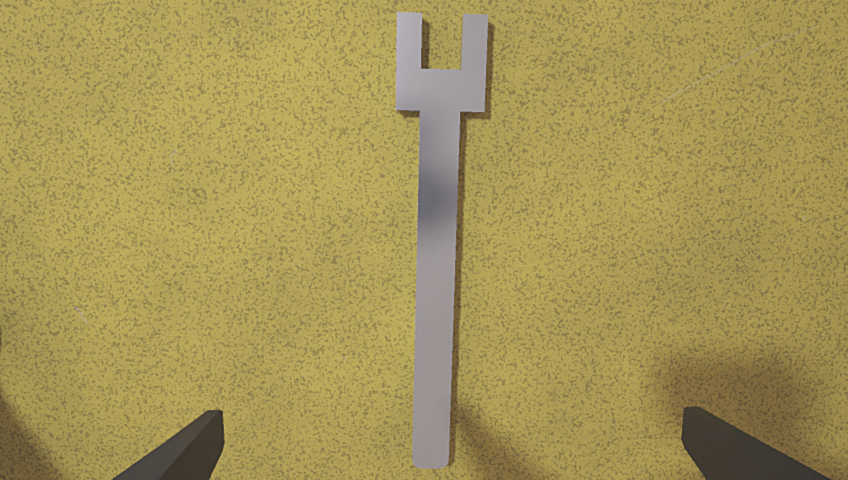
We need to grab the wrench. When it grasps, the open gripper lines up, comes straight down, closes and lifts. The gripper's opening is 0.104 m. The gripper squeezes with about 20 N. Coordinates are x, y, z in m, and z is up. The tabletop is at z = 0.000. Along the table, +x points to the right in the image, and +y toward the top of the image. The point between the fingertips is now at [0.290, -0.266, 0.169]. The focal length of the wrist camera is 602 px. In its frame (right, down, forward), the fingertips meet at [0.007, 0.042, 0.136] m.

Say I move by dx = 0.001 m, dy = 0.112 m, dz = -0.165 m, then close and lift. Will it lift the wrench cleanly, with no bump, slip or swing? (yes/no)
no

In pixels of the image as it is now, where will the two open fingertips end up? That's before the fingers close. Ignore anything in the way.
[320, 27] and [544, 29]
